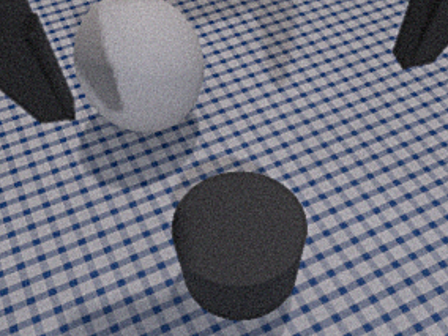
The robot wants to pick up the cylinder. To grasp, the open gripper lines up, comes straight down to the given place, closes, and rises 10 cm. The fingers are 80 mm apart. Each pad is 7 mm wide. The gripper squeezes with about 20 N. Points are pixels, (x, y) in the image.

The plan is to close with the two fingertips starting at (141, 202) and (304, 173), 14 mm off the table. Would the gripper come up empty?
Yes.
